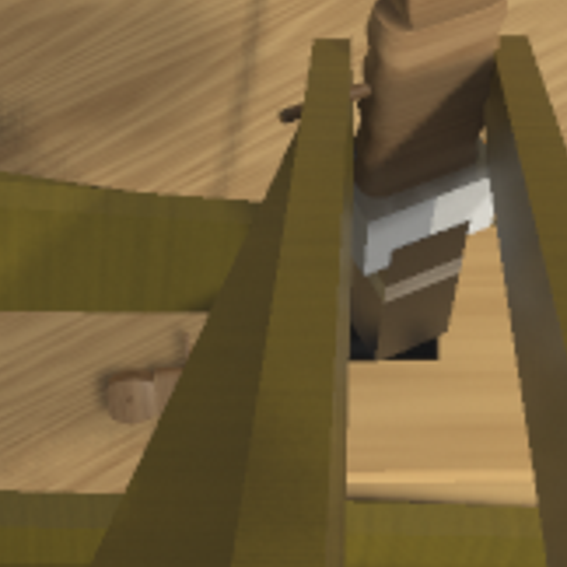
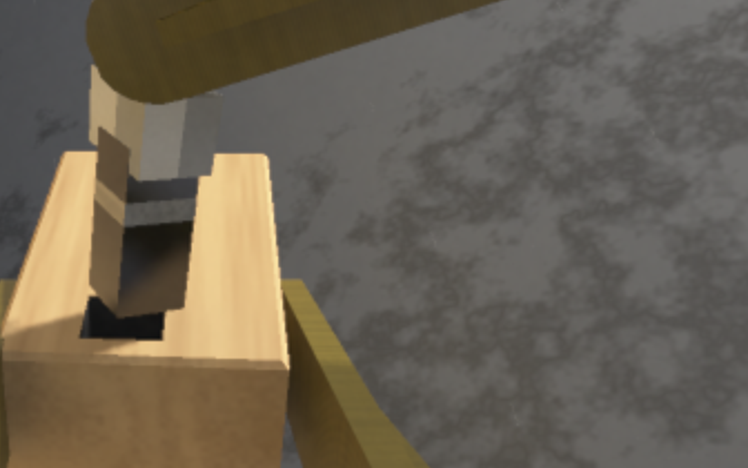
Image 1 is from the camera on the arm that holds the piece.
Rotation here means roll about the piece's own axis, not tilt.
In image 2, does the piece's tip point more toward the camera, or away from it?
away
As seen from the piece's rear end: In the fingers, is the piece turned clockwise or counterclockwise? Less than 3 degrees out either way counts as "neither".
counterclockwise
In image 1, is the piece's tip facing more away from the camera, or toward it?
away
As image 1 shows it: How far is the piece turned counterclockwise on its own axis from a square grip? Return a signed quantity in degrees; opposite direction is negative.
28
